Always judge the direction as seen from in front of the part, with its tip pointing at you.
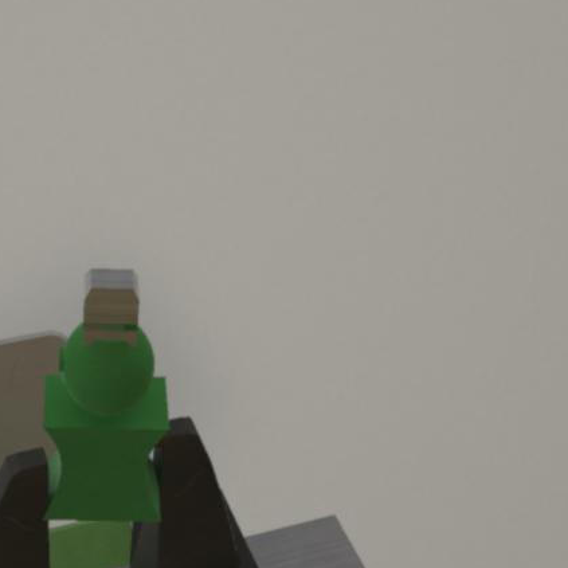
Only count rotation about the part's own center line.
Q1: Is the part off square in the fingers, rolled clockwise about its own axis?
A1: yes
